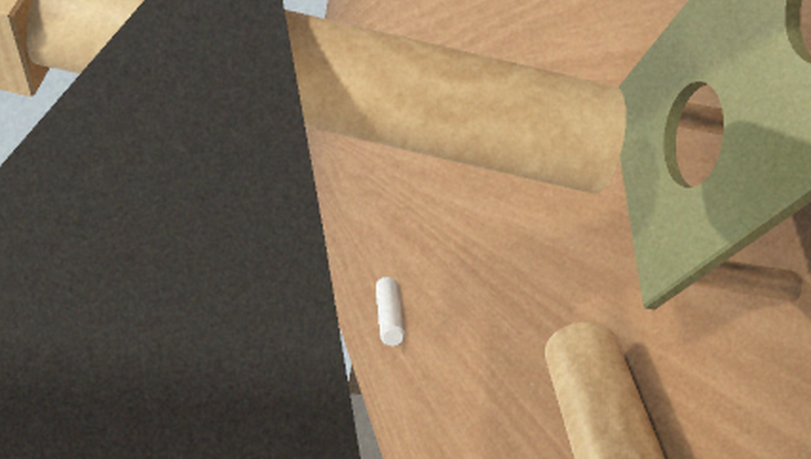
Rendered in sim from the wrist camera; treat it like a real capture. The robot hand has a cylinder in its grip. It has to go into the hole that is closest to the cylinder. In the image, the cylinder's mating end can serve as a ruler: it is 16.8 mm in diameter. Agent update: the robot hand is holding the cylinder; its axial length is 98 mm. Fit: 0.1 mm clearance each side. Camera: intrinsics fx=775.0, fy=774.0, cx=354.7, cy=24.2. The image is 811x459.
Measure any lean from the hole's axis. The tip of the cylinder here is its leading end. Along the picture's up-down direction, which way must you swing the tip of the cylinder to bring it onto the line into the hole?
Upward
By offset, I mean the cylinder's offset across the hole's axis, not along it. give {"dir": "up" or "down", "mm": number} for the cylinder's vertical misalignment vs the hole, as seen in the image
{"dir": "down", "mm": 3.3}
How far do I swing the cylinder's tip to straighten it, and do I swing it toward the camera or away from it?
5.5°, away from the camera
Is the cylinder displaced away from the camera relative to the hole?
No
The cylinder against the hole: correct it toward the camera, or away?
away
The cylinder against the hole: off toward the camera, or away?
toward the camera
